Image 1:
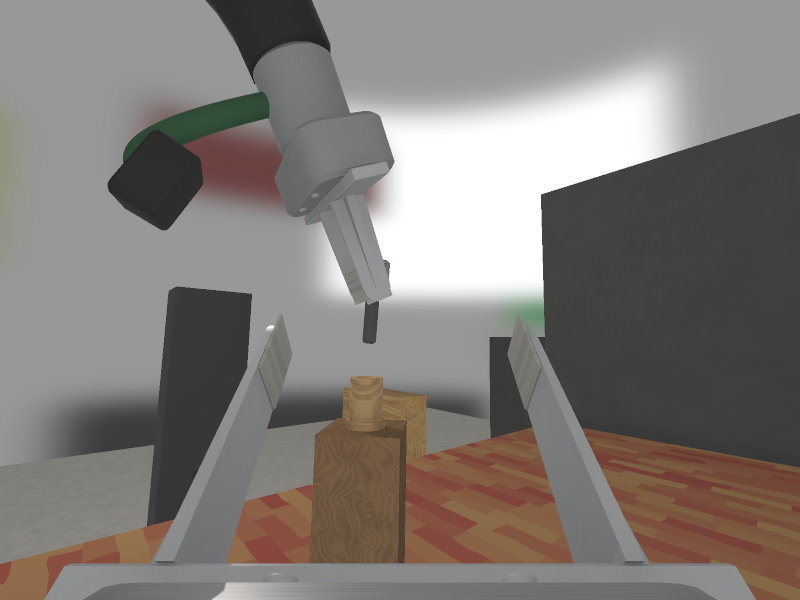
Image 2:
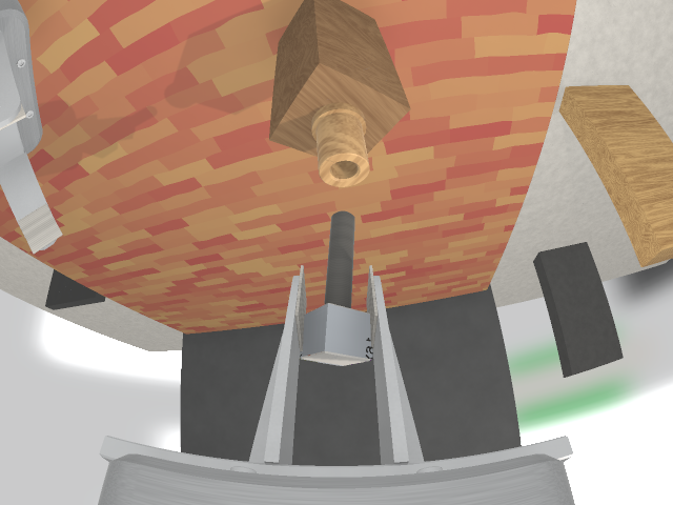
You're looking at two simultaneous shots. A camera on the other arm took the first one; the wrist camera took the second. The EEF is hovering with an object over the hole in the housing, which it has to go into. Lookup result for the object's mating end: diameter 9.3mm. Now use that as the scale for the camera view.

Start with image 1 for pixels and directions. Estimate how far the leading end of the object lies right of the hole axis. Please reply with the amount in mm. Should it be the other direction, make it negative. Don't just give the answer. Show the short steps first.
Leading end at x=369, y=343, hole at x=366, y=377
Gap along the axis ≈ 23.0 mm
Pushed straight in, it lands at x=368, y=377
Its miss has a component of 1.4 px right
Scale that way ≈ 1.5 px/mm
Offset = 1.4 / 1.5 = 0.9 mm
So: 0.9

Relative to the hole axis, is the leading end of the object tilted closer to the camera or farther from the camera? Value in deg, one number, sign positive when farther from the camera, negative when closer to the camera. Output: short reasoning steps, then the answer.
If it were straight, the object would be seen about 90° from end-on
It's seen about 83° from end-on
Its back end leans 90 - 83 = 7° closer to the camera, so its leading end points farther from the camera
So: 7

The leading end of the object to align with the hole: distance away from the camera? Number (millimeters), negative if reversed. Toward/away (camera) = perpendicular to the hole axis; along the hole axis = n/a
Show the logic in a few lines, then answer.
Image 1: leading end at x=369, y=343, hole at x=366, y=377
Image 2: leading end at x=343, y=215, hole at x=344, y=171
Let g be the gap along the axis, d the offset away from image 1's camera, and s the offset to the right in image 1
s ≈ 0.9 mm
In image 1 it looks 22.7 mm out along the axis: 1.0 g + 0.09 d = 22.7
In image 2 it looks -2.4 mm across the axis (right is positive): 0.89 d - 0.46 s = -2.4
Solving: g = 22.9 mm, d = -2.2 mm
So: 2.2
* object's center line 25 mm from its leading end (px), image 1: x=371, y=306
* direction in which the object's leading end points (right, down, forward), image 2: [0.06, -0.88, 0.47]
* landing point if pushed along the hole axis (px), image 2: x=338, y=172
